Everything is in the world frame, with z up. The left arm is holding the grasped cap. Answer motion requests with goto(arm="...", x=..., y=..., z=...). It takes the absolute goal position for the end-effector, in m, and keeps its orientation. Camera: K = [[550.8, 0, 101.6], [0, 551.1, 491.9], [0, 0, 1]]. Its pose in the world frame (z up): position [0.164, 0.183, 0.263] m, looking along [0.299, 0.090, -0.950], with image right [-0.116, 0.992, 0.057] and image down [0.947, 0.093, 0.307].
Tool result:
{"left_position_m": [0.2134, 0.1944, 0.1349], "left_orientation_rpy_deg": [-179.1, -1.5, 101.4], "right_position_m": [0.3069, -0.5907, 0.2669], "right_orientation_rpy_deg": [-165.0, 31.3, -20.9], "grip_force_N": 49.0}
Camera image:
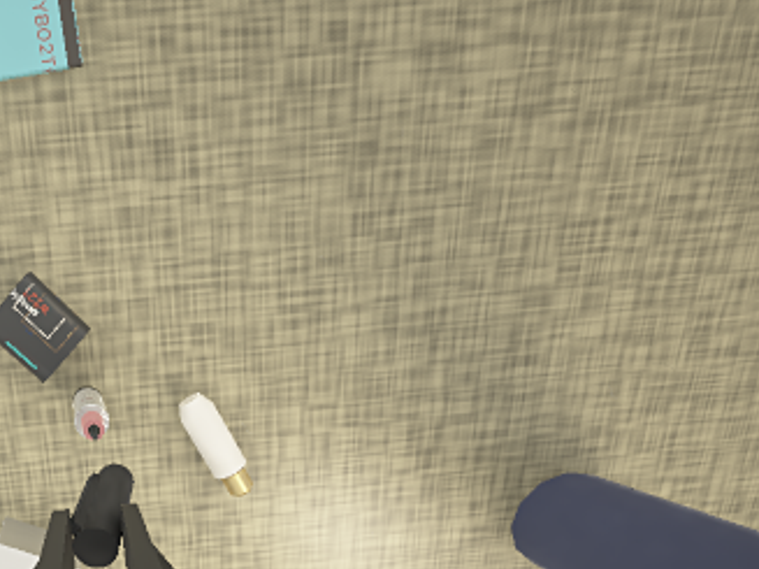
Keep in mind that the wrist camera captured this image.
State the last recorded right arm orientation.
[-165.0, 31.3, -20.9]

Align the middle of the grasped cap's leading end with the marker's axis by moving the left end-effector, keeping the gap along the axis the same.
goto(arm="left", x=0.2064, y=0.1887, z=0.1349)

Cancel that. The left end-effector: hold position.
goto(arm="left", x=0.2134, y=0.1944, z=0.1349)
